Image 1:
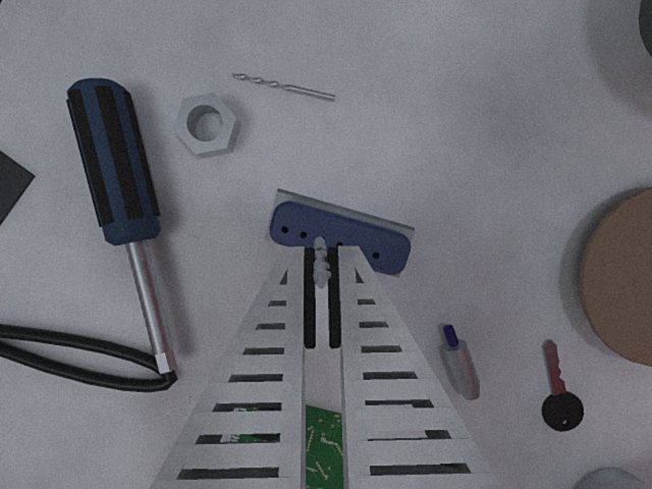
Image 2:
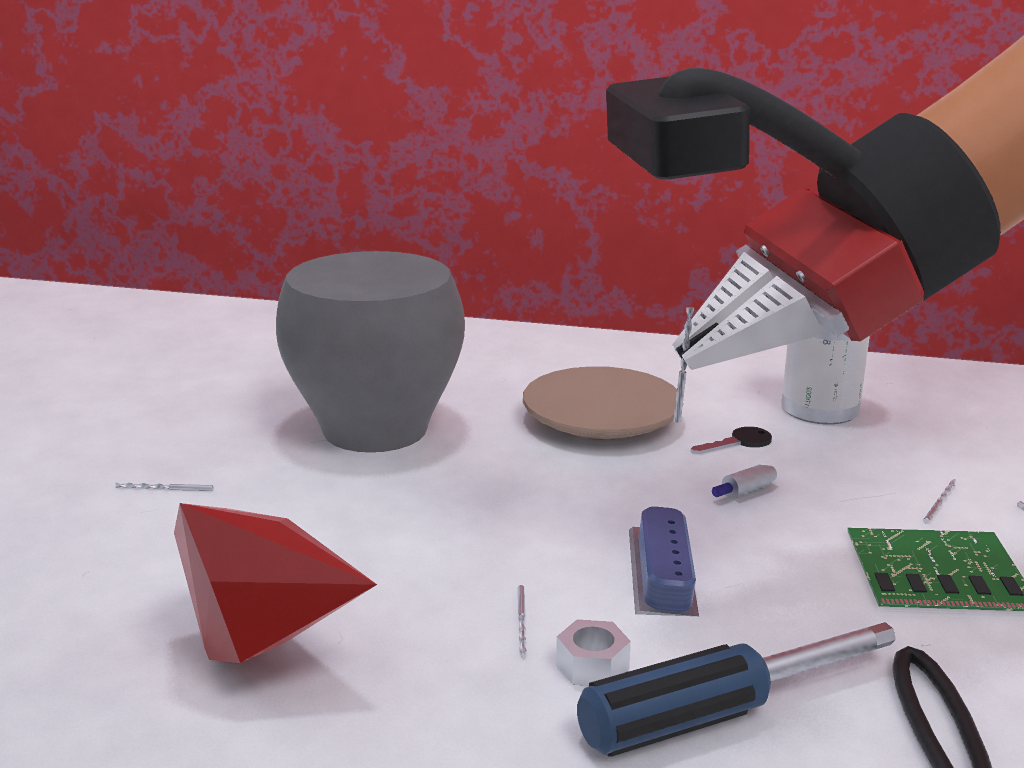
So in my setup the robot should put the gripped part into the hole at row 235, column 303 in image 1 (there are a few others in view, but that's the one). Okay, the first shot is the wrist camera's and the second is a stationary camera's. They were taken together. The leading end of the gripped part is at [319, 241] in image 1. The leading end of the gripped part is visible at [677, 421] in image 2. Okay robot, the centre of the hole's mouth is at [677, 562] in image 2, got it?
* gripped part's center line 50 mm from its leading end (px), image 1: [322, 278]
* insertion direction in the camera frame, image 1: [-0.01, -0.16, 0.99]
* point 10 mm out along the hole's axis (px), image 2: [680, 543]
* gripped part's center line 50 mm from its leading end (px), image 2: [690, 310]
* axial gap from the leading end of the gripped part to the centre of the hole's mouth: 6.55 cm
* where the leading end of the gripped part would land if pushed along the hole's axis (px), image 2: [657, 554]
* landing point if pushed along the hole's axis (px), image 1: [319, 221]

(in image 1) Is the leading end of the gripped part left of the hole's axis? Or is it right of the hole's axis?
right

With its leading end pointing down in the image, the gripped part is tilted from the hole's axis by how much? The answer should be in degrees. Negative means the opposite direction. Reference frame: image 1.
1

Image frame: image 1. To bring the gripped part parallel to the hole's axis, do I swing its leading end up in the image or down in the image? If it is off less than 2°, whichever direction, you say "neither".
neither

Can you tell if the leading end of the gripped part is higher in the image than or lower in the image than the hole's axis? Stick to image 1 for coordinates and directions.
higher

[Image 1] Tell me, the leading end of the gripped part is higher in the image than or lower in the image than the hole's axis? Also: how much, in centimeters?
higher, 0.63 cm

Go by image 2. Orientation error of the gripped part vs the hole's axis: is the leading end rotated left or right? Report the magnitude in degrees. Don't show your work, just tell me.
right, 1°
